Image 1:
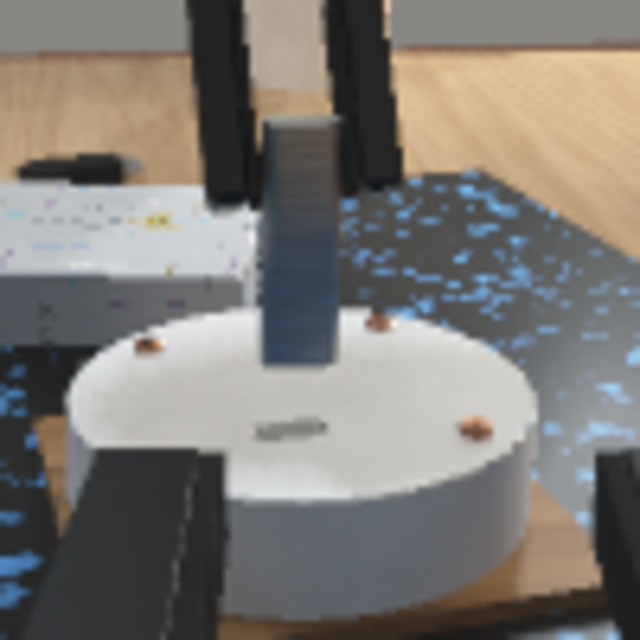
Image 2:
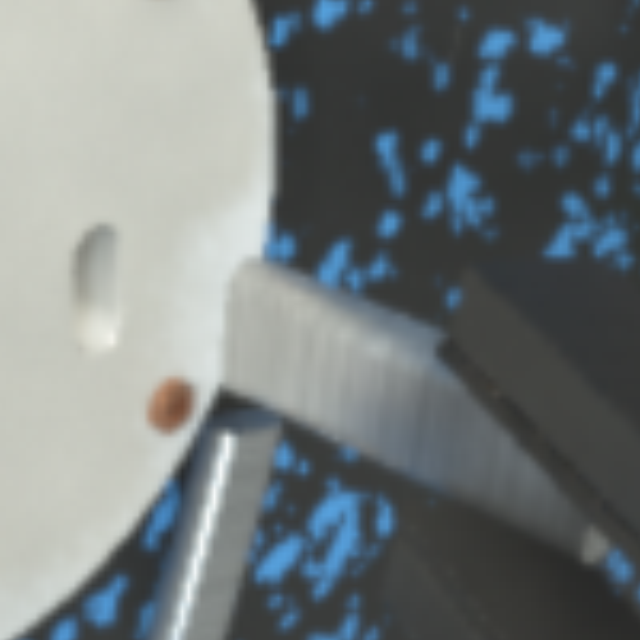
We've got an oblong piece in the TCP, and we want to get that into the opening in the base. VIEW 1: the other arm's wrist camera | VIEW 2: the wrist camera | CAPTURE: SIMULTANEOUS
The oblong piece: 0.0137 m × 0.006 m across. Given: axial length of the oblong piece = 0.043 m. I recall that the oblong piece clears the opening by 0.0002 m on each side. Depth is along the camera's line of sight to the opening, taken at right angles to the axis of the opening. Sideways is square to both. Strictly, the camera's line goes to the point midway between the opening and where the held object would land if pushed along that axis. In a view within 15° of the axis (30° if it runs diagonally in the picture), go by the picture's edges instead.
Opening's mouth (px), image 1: x=289, y=430
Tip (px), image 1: x=298, y=360
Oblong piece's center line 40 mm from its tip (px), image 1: x=302, y=134
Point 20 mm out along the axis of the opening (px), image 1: x=290, y=323
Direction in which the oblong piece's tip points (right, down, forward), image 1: [-0.02, 0.97, 0.24]
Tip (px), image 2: x=243, y=322
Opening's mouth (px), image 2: x=98, y=291
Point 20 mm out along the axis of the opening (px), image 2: x=245, y=362
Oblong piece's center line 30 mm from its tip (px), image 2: x=494, y=436
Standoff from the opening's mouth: 15.2 mm
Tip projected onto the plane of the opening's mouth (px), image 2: x=133, y=271
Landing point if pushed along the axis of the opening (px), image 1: x=297, y=442

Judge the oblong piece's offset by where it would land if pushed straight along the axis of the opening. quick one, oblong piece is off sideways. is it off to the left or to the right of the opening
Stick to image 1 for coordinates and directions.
to the right

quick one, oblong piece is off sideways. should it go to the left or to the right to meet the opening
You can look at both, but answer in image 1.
to the left

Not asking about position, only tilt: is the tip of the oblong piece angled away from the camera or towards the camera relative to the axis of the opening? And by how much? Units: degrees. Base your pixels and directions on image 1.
Away, 0.5 deg

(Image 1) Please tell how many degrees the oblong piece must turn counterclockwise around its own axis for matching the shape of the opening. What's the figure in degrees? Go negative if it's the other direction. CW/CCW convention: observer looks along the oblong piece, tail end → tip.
7.1

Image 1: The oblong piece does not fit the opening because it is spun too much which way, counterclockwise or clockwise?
clockwise

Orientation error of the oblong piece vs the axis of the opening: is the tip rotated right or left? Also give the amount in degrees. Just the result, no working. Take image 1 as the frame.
Left, 0.5 deg

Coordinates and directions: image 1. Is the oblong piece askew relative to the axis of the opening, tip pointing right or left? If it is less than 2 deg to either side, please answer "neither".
neither

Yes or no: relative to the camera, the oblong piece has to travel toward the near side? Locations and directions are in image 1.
No

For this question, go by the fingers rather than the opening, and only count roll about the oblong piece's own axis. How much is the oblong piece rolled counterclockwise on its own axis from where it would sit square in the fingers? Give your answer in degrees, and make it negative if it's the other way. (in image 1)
2.5

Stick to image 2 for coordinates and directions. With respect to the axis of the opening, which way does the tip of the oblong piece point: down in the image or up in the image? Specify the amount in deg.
Down, 0.6 deg

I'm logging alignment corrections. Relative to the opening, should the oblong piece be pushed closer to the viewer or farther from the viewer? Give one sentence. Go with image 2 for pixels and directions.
It should be pushed closer to the viewer.

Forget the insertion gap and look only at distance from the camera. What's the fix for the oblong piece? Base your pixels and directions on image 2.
Move it toward the camera.
